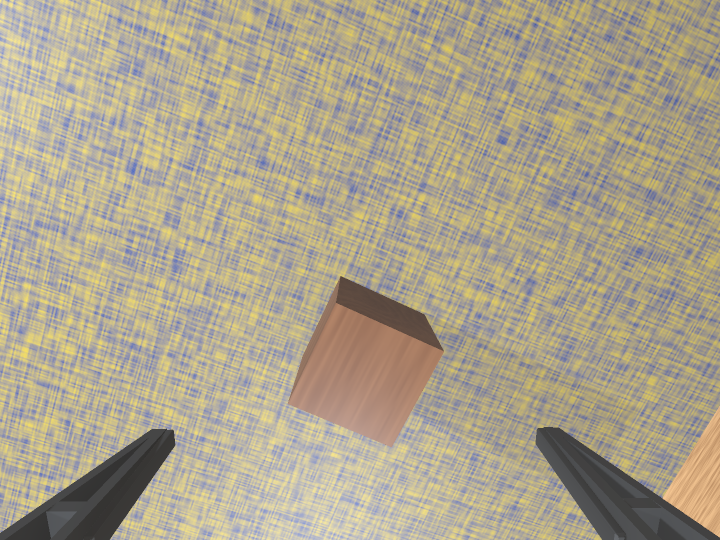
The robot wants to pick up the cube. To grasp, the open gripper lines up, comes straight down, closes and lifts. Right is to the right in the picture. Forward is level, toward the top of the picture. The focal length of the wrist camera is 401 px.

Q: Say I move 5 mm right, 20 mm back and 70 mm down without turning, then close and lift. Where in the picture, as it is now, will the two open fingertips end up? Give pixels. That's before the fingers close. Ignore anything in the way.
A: (263, 377) and (469, 377)

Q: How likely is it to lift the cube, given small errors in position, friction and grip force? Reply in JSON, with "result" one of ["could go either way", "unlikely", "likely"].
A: {"result": "likely"}

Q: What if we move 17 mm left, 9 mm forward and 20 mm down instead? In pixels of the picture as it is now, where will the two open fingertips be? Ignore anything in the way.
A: (142, 366) and (447, 366)

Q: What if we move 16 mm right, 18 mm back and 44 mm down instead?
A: (280, 406) and (523, 405)

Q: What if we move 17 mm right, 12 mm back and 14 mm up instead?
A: (230, 528) and (634, 525)

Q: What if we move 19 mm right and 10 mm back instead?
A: (254, 474) and (605, 472)
